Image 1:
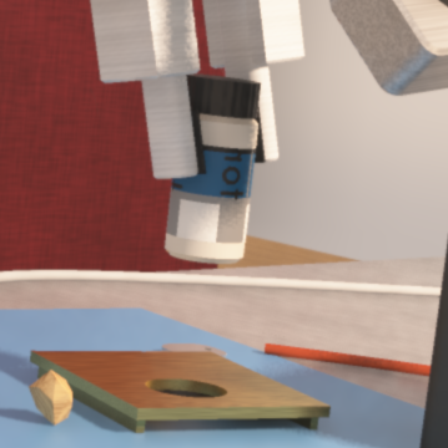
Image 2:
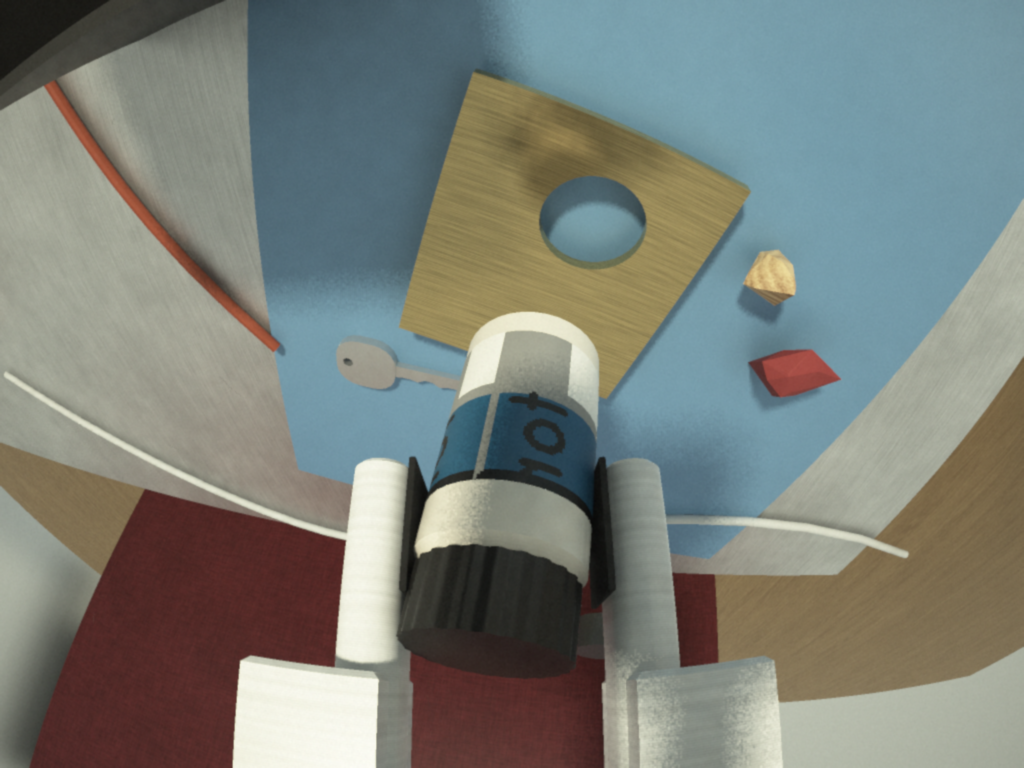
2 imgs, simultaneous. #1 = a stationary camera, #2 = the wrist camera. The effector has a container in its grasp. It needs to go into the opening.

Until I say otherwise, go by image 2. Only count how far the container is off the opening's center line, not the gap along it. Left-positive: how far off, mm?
11 mm
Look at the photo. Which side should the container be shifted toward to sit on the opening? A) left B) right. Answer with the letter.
B
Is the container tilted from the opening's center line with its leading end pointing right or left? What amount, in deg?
0°
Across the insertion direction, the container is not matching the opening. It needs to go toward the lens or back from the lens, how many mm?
Toward the lens, 8 mm.
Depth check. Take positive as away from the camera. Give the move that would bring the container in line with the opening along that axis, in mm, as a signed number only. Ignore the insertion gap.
-8
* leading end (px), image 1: [203, 257]
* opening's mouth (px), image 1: [186, 388]
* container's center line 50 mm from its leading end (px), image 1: [219, 112]
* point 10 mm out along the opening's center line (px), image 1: [189, 359]
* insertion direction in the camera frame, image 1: [-0.12, 0.97, 0.20]
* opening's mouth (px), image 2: [592, 225]
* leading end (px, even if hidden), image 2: [534, 357]
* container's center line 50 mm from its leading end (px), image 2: [497, 584]
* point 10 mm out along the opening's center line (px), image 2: [592, 244]
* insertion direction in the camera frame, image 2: [0.13, -0.72, 0.68]
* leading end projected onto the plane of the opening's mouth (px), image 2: [550, 247]
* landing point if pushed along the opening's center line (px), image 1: [190, 380]
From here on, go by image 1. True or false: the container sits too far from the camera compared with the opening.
True
